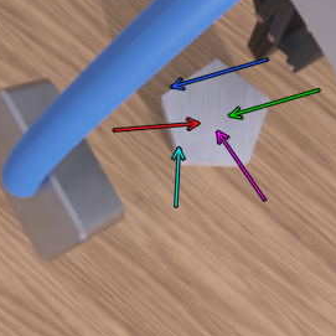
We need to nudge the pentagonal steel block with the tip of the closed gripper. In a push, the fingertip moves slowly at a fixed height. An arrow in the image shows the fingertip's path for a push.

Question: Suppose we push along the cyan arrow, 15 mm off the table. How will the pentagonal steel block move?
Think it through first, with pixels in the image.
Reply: The push goes from [175, 206] to [178, 148].
In the image, it goes mostly up.
The center of mass is at [212, 120].
The push's line passes left of the center of mass.
Pushing up, left of the center of mass, turns it clockwise.
Answer: It slides, and turns clockwise by about 20° (seen from above).
